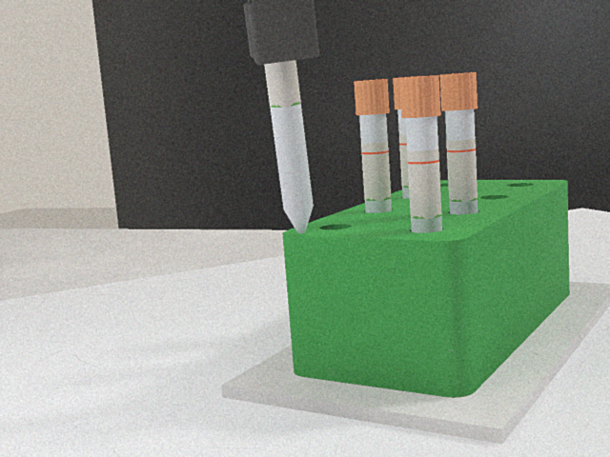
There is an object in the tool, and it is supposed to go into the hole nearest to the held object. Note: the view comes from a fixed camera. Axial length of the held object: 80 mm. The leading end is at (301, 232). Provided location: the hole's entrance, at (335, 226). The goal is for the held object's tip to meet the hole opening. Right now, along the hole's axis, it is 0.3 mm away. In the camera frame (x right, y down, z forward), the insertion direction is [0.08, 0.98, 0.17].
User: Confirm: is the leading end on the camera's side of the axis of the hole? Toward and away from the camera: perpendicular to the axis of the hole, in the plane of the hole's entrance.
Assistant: yes

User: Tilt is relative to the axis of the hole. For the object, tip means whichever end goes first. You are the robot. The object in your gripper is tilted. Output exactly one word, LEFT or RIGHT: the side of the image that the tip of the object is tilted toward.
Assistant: RIGHT

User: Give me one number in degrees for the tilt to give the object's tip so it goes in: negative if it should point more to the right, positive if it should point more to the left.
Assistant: +2°

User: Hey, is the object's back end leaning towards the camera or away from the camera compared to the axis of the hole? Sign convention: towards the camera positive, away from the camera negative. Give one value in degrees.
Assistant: 8
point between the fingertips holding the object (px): (283, 56)
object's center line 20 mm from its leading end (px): (293, 169)
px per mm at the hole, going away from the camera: 0.6
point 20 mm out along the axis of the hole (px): (330, 163)
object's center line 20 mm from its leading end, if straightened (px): (296, 167)
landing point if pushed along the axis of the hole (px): (301, 233)
